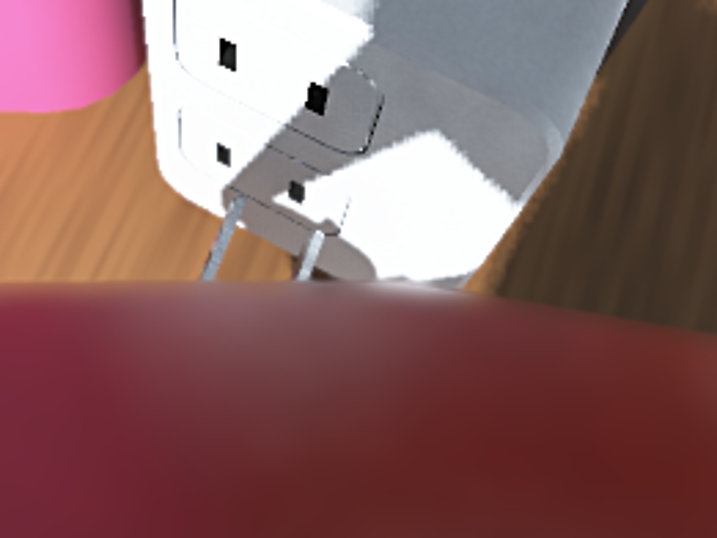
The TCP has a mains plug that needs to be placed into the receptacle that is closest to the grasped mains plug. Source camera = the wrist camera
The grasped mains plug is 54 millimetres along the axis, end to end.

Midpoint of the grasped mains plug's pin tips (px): (277, 218)
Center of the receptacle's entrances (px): (259, 174)
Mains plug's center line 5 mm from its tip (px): (265, 248)
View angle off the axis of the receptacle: 69°
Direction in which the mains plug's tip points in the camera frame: [0.38, -0.82, 0.42]
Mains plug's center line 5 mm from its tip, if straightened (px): (261, 245)
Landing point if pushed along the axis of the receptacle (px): (289, 195)
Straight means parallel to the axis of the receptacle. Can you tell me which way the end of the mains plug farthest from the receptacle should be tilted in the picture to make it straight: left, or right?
Left
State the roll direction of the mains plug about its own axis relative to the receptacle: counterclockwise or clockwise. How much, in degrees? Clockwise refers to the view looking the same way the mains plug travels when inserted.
12° clockwise
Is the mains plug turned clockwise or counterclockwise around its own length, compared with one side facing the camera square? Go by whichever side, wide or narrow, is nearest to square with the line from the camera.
Clockwise
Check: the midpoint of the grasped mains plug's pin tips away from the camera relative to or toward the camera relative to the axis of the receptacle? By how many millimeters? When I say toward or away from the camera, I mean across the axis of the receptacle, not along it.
1 mm away
